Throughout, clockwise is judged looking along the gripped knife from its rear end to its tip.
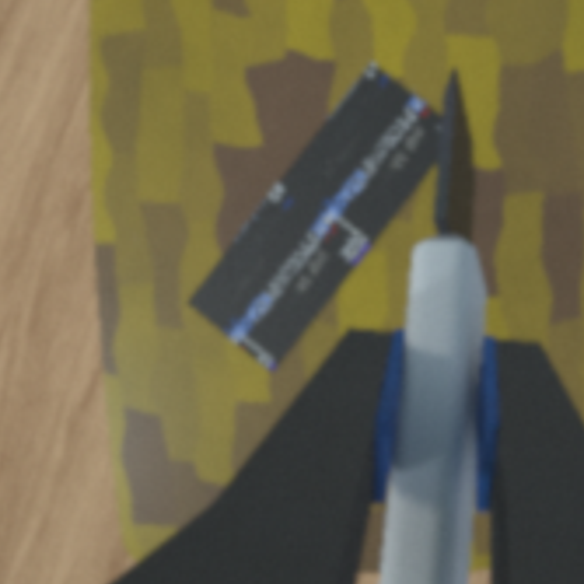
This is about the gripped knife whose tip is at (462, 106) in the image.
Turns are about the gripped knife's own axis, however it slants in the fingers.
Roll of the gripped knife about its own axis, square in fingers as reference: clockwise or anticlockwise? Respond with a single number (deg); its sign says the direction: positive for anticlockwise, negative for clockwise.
11
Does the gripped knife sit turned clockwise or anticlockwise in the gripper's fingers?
Anticlockwise
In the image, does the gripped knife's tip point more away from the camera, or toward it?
Away
